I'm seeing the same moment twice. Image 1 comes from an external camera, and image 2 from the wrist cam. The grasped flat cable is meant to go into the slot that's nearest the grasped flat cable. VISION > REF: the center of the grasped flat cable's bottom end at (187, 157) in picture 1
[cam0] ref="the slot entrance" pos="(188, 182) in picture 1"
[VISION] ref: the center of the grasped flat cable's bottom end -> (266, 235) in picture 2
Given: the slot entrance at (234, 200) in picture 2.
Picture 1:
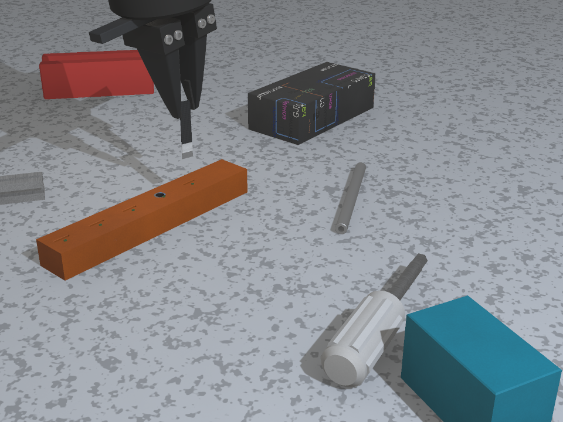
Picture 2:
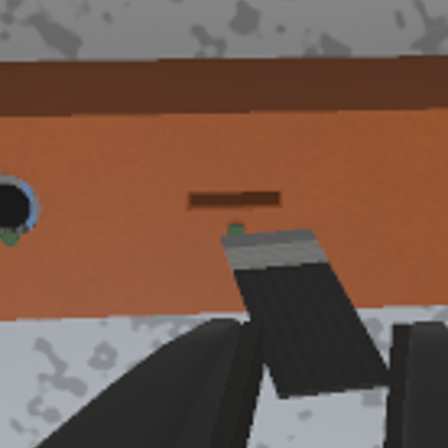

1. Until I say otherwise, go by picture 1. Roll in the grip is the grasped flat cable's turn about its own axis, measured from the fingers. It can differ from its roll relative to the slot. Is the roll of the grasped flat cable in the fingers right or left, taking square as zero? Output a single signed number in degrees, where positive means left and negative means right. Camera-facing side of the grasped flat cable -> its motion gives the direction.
-1

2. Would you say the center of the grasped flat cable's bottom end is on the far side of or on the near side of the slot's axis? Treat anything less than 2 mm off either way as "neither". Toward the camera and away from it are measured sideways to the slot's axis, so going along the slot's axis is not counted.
far side

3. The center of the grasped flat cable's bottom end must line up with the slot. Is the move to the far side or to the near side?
near side

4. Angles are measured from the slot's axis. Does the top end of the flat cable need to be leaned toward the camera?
Yes

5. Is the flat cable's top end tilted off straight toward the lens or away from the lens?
Away from the lens, 10 degrees.

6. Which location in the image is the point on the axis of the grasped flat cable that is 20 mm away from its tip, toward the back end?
(186, 128)

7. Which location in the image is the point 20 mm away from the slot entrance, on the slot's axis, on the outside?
(187, 155)

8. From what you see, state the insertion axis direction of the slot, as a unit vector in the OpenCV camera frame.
[0.00, 0.88, 0.47]

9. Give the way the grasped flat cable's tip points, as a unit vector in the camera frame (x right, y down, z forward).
[0.02, 0.95, 0.31]

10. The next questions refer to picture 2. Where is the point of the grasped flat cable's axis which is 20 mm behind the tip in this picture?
(298, 304)

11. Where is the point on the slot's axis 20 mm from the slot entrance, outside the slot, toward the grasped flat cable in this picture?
(236, 281)

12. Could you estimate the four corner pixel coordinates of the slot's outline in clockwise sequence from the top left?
(188, 194), (279, 192), (279, 205), (189, 207)

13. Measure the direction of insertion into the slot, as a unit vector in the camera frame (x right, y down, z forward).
[-0.12, -0.55, 0.82]

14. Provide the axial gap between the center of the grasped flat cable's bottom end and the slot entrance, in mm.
16.3

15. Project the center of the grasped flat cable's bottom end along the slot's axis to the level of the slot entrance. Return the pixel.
(262, 172)

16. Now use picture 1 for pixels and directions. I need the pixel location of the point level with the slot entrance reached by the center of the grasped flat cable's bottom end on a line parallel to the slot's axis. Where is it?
(188, 179)
